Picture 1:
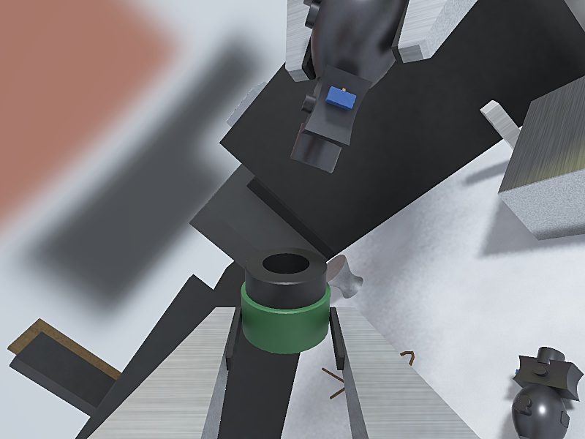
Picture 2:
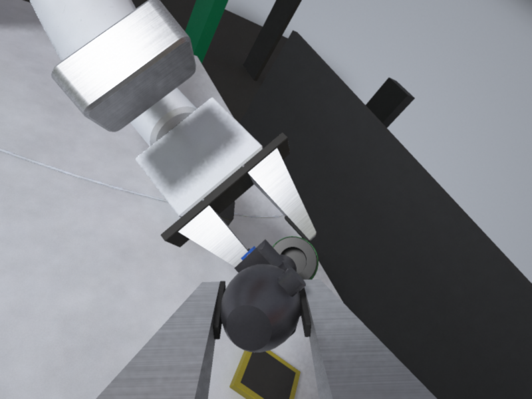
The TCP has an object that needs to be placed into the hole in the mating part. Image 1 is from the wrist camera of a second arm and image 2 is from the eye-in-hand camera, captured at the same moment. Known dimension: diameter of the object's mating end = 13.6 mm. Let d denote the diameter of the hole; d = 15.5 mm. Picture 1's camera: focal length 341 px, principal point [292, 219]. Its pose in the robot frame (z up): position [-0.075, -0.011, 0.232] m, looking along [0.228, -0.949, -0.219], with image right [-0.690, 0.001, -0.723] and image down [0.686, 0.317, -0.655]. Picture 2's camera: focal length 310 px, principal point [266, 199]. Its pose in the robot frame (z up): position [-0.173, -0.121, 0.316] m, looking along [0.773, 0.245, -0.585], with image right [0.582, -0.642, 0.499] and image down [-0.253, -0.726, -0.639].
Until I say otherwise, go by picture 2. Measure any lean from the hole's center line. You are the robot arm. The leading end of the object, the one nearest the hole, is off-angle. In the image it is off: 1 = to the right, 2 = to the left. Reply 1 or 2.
1

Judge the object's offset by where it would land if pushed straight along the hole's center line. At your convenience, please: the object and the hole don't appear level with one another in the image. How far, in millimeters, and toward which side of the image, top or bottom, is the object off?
Toward the bottom, 5.5 mm

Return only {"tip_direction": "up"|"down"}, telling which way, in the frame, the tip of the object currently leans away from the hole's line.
{"tip_direction": "up"}

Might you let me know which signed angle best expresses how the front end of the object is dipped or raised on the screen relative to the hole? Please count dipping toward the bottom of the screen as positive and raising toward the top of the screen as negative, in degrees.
-19.2°

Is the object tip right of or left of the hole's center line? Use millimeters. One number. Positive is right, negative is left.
-5.0

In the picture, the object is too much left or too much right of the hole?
Too much left
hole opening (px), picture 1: [286, 263]
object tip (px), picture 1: [311, 166]
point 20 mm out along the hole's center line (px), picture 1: [286, 204]
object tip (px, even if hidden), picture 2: [282, 268]
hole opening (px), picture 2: [292, 260]
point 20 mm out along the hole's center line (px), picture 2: [292, 258]
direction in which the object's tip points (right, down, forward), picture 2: [0.22, -0.09, 0.97]
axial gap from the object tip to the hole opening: 31.8 mm
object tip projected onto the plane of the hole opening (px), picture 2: [284, 270]
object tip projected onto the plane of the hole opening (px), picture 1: [308, 261]
